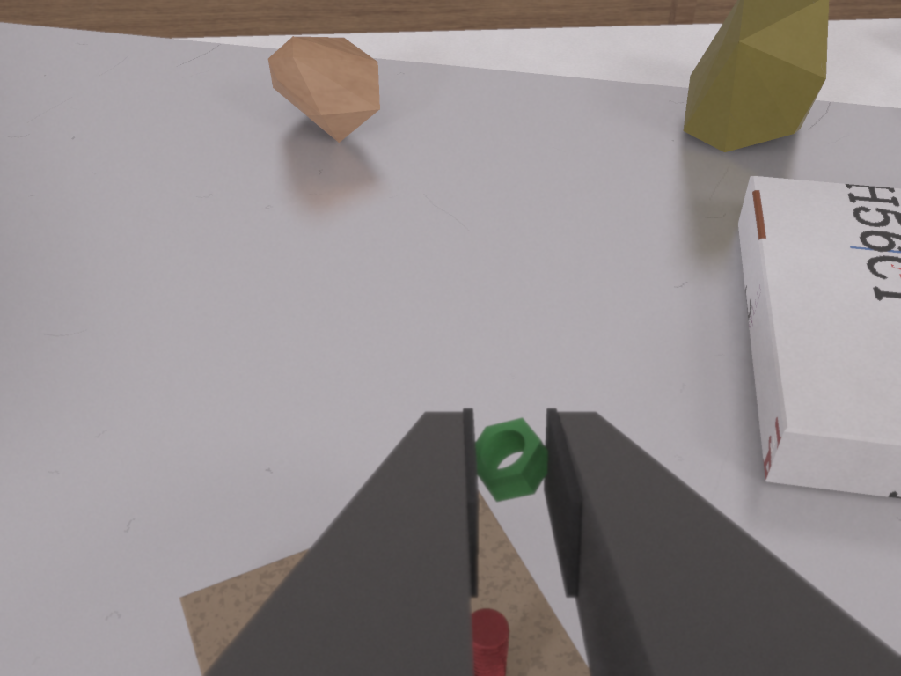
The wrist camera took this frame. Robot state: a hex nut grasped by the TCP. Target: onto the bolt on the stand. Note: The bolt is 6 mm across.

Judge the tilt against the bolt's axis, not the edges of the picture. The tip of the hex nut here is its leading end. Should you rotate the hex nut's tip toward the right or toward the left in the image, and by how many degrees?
Toward the left, 25°
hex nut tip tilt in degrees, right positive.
25
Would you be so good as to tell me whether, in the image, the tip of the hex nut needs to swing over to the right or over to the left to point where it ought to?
It needs to swing 25° over to the left.
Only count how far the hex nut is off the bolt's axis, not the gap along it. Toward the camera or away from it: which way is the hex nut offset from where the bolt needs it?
Away
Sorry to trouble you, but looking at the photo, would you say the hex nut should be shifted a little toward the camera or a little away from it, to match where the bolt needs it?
toward
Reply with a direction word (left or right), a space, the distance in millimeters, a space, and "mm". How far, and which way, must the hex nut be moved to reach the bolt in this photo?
left 2.7 mm
